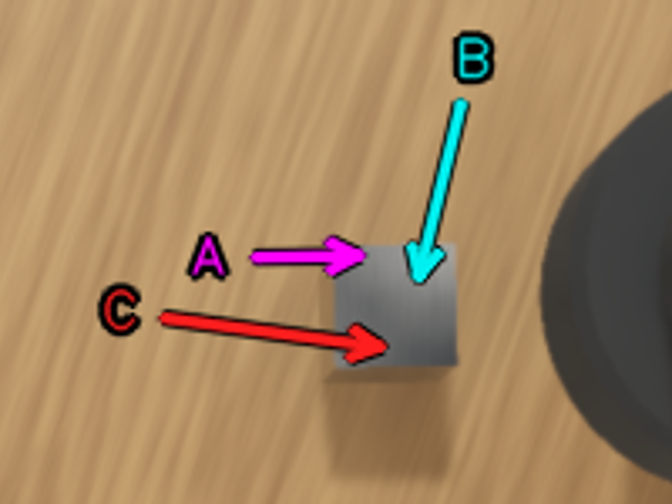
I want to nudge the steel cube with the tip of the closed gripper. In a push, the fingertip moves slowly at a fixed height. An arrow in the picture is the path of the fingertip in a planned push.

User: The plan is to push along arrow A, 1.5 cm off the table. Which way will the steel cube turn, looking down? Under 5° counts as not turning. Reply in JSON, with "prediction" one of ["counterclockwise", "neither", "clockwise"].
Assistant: {"prediction": "clockwise"}
